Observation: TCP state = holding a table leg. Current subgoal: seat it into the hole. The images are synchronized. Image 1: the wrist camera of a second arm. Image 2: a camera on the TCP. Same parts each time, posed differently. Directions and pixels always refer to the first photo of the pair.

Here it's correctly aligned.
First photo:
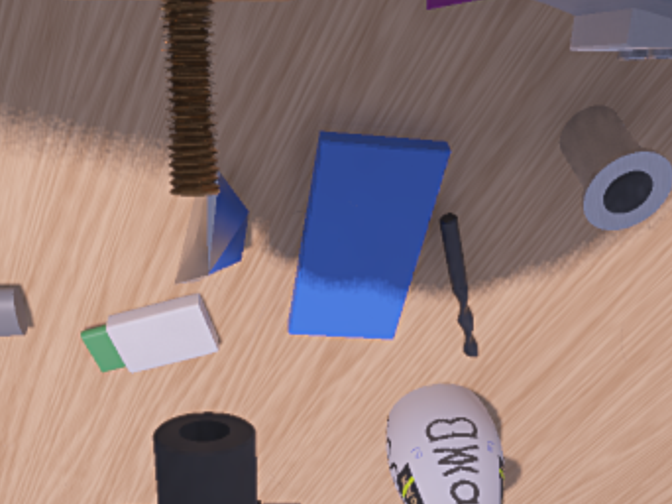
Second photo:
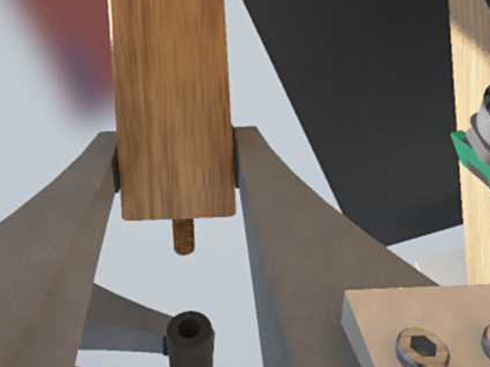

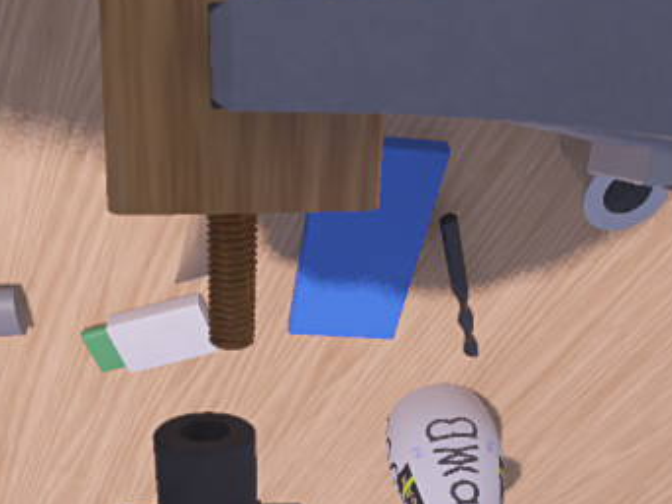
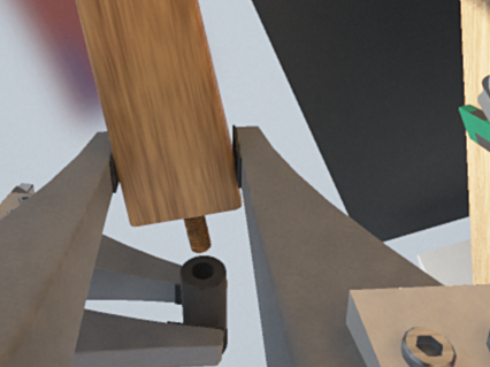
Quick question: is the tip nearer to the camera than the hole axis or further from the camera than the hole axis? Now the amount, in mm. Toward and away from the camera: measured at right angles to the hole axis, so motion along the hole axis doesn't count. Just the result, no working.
0.2 mm further
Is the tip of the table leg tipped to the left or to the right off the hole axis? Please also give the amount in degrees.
1° left
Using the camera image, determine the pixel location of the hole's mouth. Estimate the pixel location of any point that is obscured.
[204, 430]

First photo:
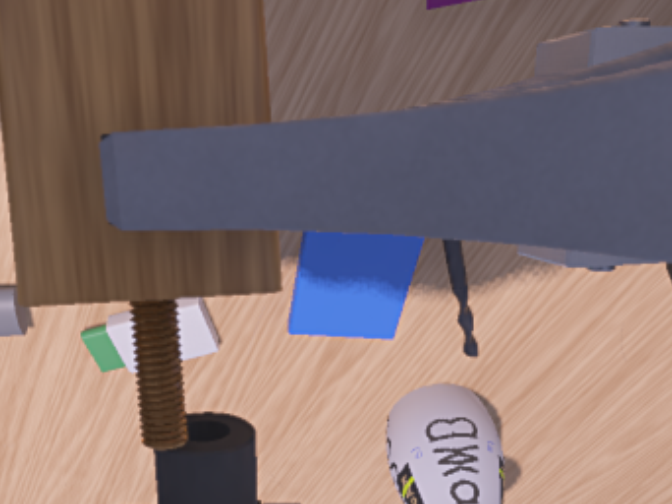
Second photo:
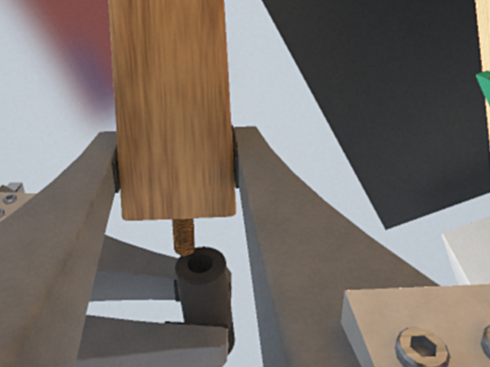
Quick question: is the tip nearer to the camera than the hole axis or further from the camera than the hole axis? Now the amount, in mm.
4.4 mm nearer
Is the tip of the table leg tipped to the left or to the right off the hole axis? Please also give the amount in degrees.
1° right
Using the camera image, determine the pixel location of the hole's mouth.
[204, 430]

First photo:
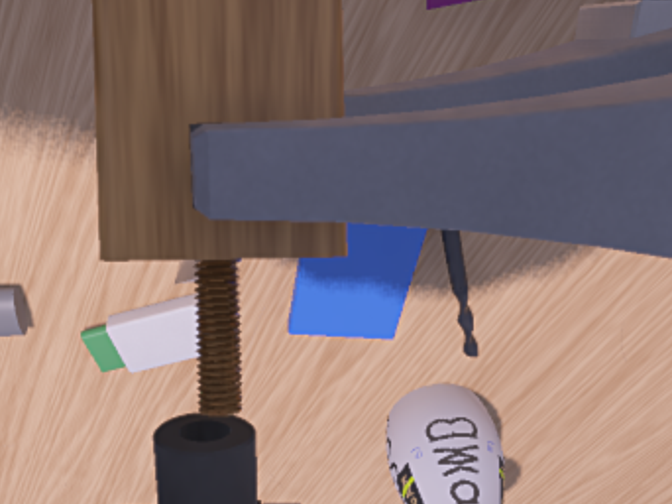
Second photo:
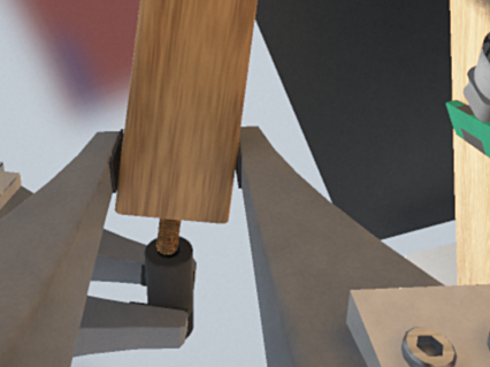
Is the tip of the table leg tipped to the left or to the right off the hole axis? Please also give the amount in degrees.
0°
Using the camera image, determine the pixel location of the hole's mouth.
[204, 430]
